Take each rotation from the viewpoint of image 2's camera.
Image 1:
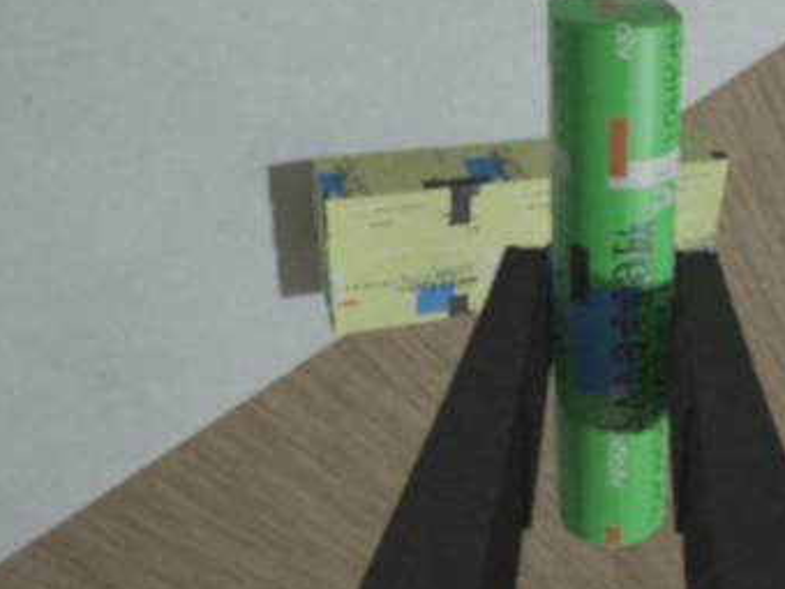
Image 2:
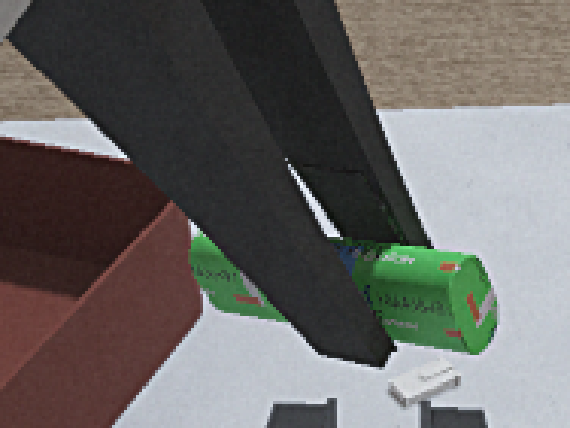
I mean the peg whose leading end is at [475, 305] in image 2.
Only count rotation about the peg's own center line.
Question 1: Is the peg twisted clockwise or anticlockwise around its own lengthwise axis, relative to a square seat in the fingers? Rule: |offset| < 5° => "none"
Clockwise
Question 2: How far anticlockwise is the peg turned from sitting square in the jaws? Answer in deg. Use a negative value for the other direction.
-8
